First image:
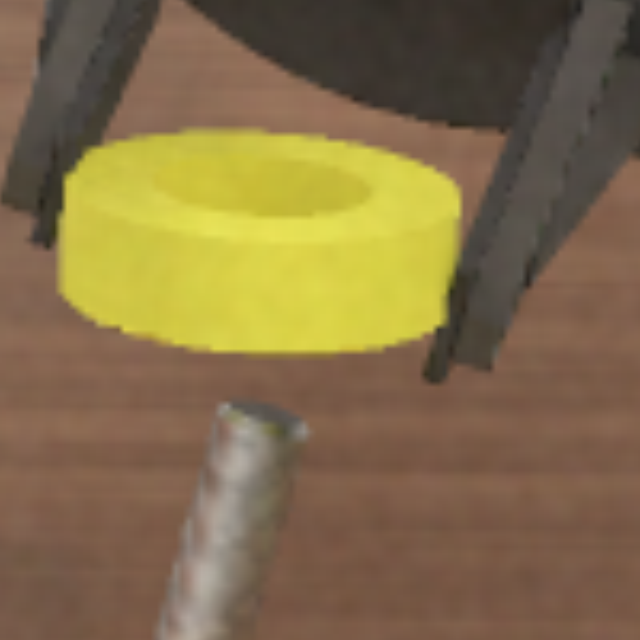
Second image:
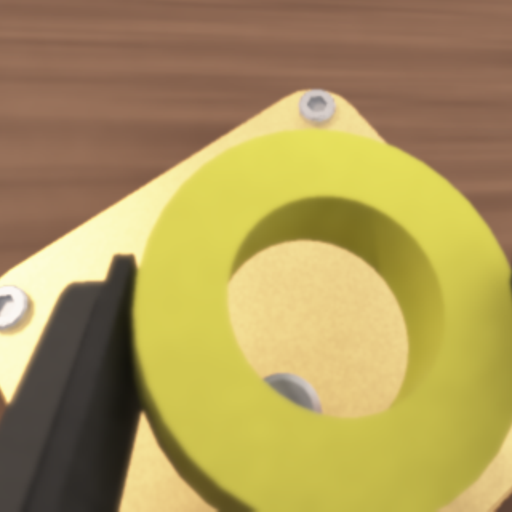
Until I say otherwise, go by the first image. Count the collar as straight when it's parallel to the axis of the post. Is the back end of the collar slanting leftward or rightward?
It slants leftward.
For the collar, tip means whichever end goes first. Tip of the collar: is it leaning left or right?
Right.
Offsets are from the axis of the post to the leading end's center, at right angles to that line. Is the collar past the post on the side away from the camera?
No
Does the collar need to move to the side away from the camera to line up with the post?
Yes
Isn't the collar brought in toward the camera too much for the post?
Yes
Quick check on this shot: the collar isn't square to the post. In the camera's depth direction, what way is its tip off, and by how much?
Away from the camera, 4°
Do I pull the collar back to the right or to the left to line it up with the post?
right
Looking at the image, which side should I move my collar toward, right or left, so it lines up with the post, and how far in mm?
Right, 2.6 mm
